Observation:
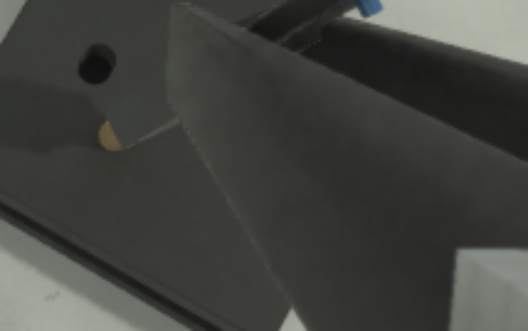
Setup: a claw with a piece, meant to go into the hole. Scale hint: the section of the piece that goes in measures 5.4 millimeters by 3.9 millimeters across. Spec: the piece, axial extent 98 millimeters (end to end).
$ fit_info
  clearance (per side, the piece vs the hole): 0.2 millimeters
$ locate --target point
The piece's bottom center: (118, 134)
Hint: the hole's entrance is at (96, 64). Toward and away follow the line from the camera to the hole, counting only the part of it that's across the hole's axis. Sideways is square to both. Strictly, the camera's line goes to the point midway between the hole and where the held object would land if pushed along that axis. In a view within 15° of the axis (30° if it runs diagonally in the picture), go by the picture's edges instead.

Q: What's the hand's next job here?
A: Swing the piece's top 10° left, pivoting on its bottom. Roll it 33° counterclockwise, as seen from its top. Move the piece 5.5 mm left and 8.1 mm away from the camera. Then push it straight in.
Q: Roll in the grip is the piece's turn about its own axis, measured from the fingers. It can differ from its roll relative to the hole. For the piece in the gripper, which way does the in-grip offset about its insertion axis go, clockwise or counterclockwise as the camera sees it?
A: counterclockwise
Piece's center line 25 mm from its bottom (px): (177, 95)
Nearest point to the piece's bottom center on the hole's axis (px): (97, 62)
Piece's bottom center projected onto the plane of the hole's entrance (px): (117, 135)
